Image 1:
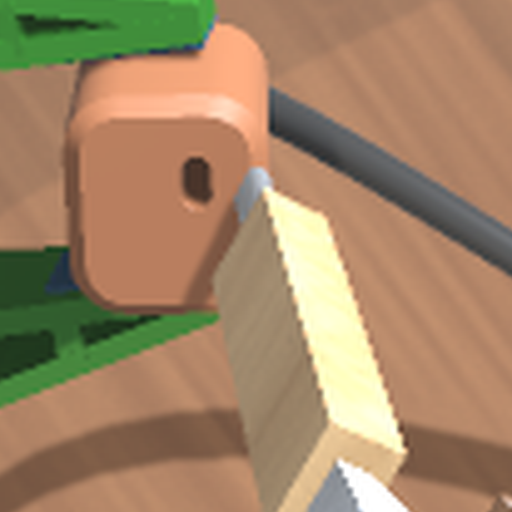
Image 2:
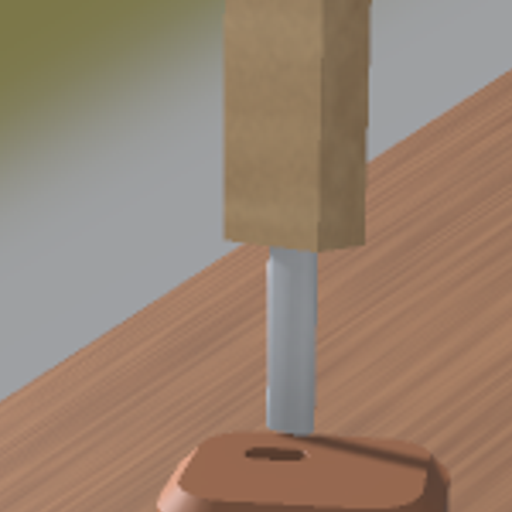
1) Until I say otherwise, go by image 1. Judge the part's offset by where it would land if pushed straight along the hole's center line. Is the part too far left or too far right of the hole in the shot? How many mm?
Right, 5 mm
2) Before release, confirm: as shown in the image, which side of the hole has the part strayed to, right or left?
Right
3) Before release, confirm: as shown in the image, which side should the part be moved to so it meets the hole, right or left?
Left
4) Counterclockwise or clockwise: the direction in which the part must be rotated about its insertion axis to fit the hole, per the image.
counterclockwise
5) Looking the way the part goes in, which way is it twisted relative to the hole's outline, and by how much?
Clockwise, 30°
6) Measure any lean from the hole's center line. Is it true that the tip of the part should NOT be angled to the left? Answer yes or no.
yes
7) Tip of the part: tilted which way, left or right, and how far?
6° to the left
